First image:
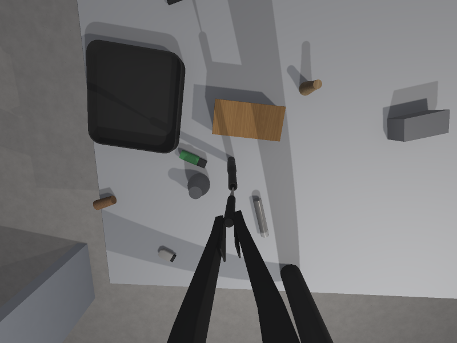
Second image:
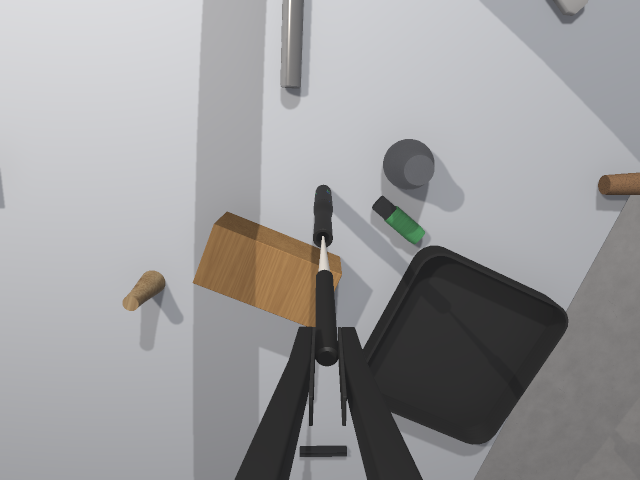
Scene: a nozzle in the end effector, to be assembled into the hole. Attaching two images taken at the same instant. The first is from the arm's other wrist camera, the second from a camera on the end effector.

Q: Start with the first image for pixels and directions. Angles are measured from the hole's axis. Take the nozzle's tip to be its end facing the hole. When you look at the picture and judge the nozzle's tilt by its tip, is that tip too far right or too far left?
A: The tip is too far right.
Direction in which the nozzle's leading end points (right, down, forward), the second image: [-0.01, -0.38, 0.92]
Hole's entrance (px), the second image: (322, 238)
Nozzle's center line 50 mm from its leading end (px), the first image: (231, 198)
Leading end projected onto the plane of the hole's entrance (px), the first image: (233, 187)
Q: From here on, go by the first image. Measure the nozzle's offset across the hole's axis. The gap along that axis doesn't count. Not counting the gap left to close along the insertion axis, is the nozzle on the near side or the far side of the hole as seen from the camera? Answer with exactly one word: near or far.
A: far
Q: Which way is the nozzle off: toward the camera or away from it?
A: Away from the camera, 1.2 mm.
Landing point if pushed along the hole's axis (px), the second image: (323, 236)
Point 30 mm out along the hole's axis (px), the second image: (322, 253)
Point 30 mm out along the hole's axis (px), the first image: (233, 195)
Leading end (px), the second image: (323, 236)
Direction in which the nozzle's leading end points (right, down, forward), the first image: [0.05, -0.15, 0.99]
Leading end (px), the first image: (233, 187)
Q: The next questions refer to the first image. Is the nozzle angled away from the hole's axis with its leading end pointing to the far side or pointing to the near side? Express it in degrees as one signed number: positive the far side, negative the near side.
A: +7
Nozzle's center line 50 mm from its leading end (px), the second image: (324, 275)
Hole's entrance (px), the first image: (232, 186)
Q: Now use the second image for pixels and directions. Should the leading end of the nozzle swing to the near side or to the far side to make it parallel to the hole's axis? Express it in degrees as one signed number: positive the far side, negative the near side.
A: +7
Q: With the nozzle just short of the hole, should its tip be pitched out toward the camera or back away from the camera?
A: Back away from the camera
